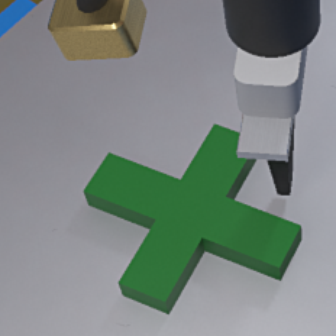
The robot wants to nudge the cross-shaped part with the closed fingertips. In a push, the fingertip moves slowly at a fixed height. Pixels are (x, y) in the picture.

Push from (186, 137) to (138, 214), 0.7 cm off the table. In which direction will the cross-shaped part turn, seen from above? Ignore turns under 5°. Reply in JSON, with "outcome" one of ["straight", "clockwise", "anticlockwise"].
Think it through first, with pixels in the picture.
In the picture, it goes mostly down.
The center of mass is at (192, 215).
The push's line passes left of the center of mass.
Pushing down, left of the center of mass, turns it counterclockwise.
Answer: {"outcome": "anticlockwise"}
